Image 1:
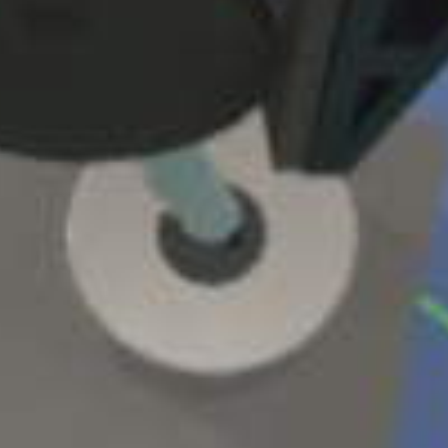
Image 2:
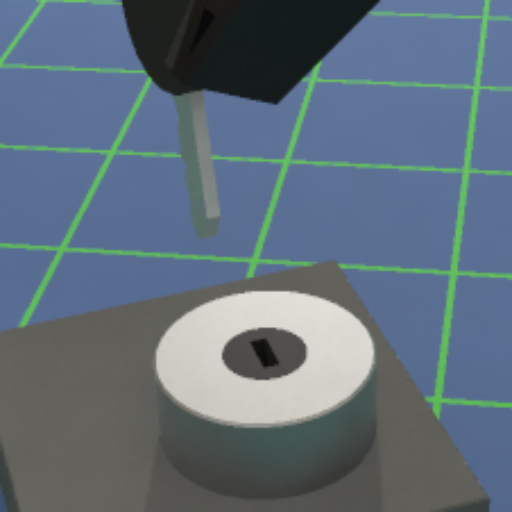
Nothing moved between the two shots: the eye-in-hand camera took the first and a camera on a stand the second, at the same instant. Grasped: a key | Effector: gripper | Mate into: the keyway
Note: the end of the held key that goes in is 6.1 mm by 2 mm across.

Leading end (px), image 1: (215, 232)
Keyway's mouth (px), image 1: (211, 232)
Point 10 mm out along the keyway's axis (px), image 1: (219, 201)
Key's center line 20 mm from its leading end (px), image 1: (145, 136)
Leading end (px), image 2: (206, 236)
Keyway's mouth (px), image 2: (264, 353)
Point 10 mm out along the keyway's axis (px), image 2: (261, 295)
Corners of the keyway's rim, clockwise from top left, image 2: (249, 342), (265, 338), (280, 364), (263, 368)
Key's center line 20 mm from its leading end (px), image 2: (185, 87)
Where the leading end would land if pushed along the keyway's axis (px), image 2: (216, 365)
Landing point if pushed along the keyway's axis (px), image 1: (200, 295)

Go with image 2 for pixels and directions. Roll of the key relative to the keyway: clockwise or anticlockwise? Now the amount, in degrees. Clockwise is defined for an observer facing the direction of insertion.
13° anticlockwise

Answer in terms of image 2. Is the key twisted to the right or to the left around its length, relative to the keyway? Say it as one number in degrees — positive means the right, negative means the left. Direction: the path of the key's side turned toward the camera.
13

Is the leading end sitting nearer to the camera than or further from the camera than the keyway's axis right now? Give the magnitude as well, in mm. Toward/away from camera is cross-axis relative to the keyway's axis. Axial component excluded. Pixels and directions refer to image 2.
2 mm nearer

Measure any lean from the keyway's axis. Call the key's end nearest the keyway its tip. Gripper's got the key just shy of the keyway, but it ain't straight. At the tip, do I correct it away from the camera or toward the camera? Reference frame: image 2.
Away

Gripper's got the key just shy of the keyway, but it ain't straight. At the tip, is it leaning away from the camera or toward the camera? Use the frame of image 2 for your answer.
Toward
